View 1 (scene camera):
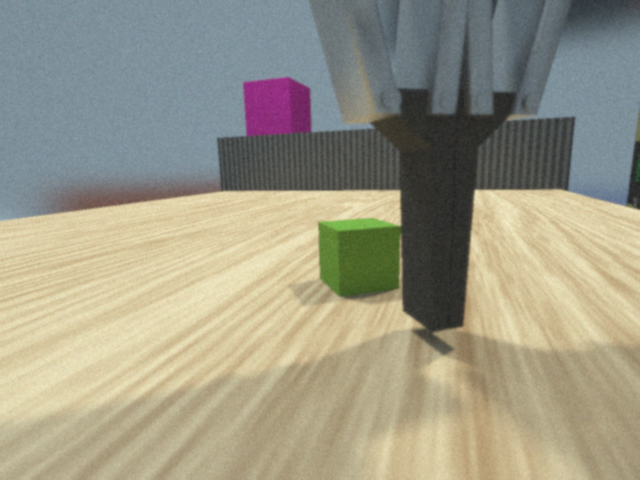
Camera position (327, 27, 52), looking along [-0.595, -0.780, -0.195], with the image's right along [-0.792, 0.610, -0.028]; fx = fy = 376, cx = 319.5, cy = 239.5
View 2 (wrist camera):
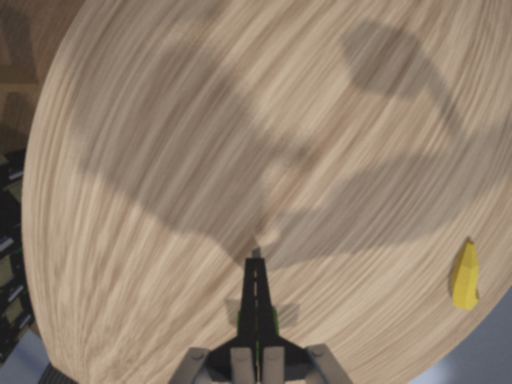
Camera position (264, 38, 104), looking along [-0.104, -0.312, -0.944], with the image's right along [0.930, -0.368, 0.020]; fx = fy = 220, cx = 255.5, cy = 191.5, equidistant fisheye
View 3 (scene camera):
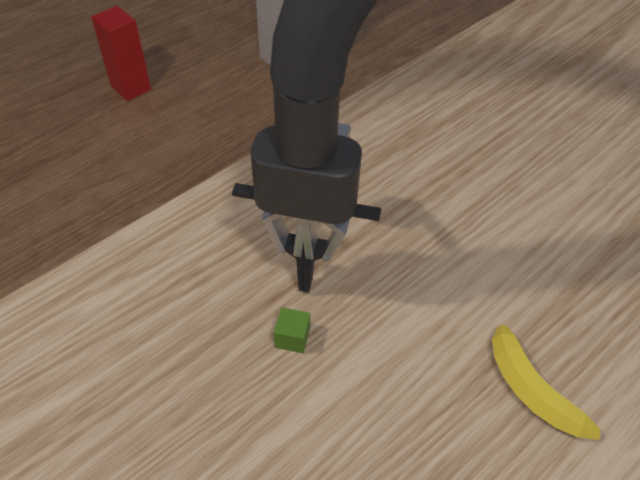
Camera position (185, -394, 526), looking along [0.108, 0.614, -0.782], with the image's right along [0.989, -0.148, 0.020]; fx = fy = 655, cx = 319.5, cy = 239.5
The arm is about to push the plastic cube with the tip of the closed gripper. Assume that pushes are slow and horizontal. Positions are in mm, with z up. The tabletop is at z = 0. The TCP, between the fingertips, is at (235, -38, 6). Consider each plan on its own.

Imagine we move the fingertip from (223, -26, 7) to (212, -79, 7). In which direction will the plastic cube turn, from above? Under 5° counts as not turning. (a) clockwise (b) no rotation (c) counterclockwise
c

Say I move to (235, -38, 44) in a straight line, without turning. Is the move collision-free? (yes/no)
yes

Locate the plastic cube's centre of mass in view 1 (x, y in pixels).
(357, 254)

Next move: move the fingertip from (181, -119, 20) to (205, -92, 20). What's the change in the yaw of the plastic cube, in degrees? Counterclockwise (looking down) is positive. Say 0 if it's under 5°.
-27

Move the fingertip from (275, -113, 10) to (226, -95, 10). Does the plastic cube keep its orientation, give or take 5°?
Yes.

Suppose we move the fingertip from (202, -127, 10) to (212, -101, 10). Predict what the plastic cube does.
It slides along with almost no turn.
